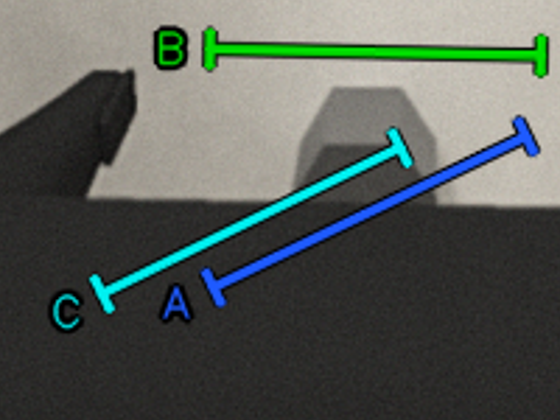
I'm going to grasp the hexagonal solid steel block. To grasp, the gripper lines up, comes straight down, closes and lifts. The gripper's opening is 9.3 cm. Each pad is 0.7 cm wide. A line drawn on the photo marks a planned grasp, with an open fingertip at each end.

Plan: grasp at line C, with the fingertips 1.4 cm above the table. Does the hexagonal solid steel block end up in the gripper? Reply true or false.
false
